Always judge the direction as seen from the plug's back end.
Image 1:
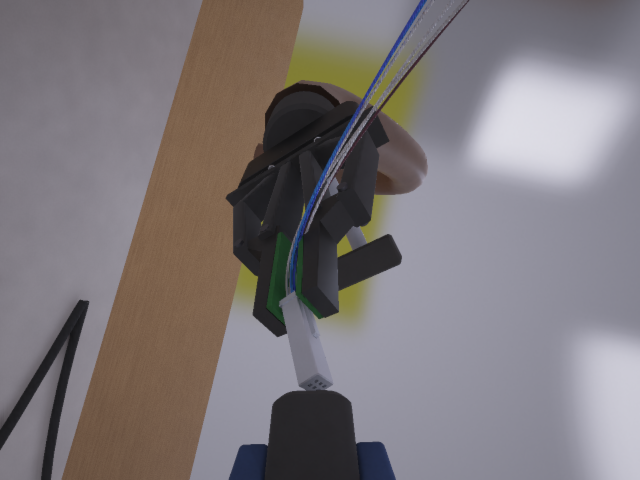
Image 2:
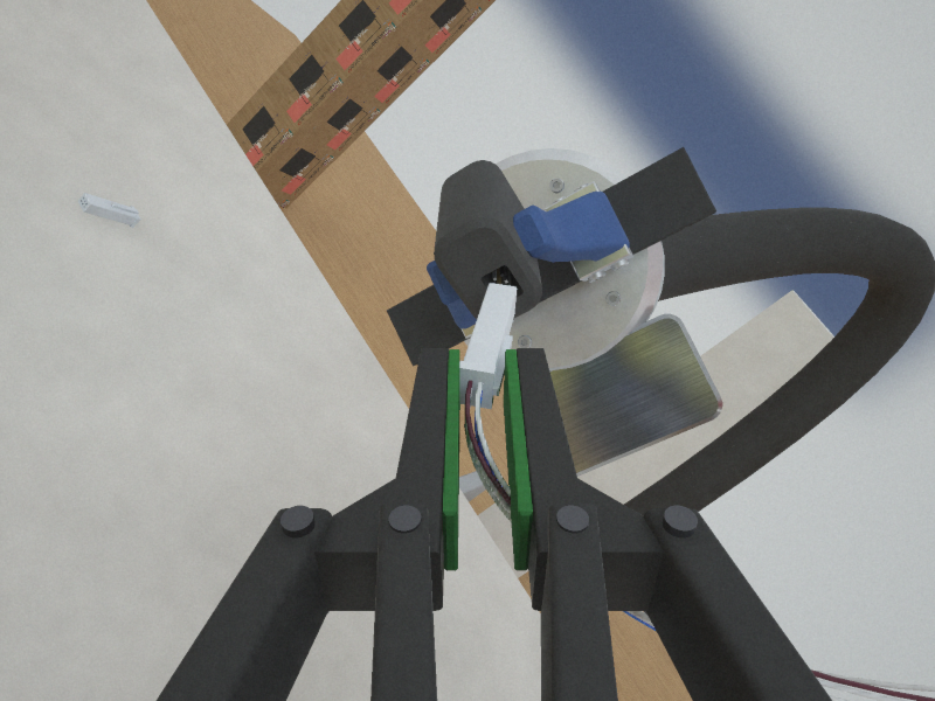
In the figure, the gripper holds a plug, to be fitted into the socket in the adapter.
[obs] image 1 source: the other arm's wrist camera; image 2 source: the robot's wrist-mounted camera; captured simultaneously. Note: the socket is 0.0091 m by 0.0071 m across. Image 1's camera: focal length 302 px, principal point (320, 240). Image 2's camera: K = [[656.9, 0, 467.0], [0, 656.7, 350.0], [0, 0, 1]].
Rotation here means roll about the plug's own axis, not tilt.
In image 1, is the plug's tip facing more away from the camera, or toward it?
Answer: toward

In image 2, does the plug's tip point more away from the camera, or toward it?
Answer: away
